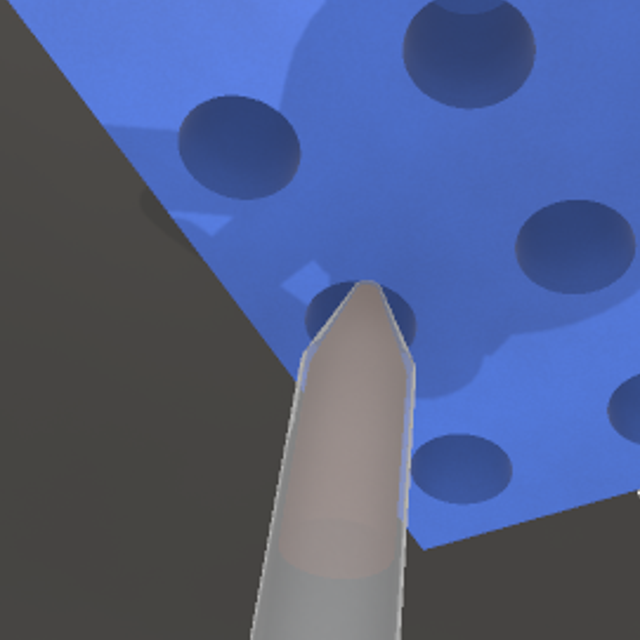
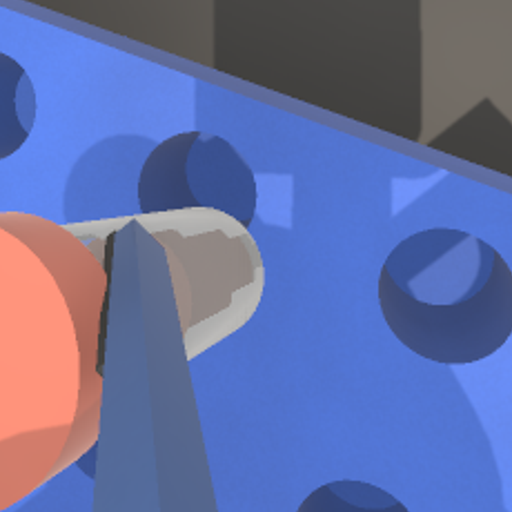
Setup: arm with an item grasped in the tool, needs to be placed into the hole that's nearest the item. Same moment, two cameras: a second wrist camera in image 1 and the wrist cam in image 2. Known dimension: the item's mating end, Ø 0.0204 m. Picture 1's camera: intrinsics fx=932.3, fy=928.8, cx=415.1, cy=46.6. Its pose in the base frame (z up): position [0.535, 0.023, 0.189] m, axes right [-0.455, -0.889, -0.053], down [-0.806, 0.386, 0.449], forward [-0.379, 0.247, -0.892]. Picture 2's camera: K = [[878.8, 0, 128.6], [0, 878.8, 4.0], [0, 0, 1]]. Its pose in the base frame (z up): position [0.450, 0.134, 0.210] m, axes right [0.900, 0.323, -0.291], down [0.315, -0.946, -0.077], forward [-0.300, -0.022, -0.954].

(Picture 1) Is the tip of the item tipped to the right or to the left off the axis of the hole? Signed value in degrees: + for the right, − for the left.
-1
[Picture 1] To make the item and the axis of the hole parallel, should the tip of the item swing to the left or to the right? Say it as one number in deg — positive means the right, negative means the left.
1
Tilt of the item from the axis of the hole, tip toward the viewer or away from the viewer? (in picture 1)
toward
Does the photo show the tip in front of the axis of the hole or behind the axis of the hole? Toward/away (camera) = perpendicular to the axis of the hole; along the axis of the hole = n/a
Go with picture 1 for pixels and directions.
in front
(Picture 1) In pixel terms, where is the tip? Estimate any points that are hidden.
[367, 288]
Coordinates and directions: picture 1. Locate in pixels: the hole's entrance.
[360, 324]
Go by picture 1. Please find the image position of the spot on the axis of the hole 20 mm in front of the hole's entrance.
[349, 402]
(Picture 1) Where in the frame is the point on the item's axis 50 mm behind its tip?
[336, 550]
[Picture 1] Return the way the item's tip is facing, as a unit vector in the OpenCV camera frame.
[0.05, -0.56, 0.82]
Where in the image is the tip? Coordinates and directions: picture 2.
[232, 260]
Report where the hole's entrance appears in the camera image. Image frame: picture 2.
[196, 192]
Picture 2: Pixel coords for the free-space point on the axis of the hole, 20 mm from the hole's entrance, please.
[170, 207]
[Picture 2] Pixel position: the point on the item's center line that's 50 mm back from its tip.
[127, 298]
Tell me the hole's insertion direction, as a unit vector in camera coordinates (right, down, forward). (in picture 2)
[0.29, 0.08, 0.95]
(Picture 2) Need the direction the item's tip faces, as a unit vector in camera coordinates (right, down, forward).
[0.38, 0.17, 0.91]
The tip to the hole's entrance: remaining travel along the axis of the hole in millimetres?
4.4 mm
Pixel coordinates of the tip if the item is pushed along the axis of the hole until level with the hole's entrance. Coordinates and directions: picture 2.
[236, 256]
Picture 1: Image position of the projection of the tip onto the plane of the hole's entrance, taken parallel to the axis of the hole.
[370, 273]
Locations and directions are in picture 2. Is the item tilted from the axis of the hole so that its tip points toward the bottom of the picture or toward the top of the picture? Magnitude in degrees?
down, 5°
